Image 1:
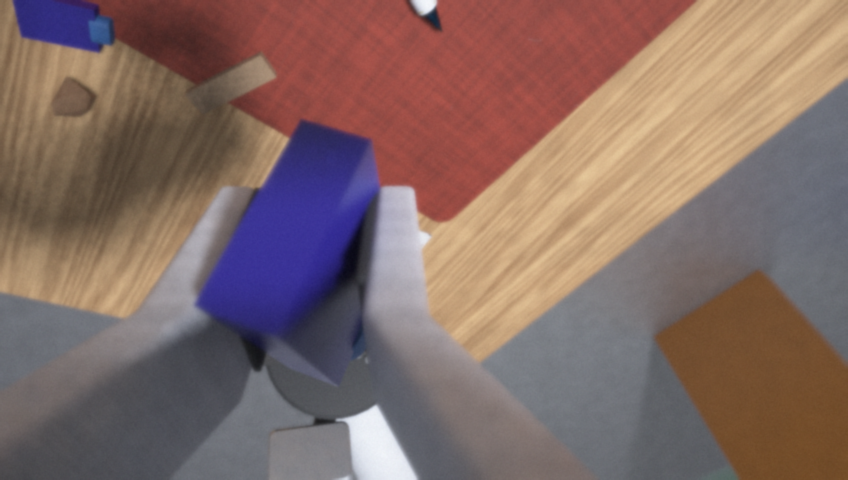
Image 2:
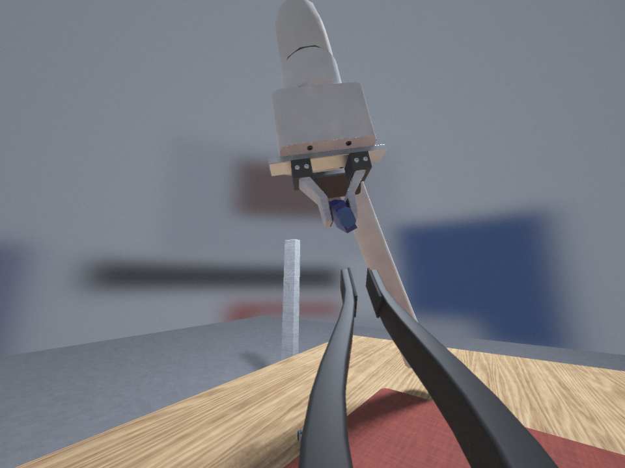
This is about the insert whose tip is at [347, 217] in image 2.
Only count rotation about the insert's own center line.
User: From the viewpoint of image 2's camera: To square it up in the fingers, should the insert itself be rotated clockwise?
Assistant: Yes

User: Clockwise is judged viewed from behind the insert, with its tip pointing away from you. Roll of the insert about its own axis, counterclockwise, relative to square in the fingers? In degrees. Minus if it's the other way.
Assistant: -19.7
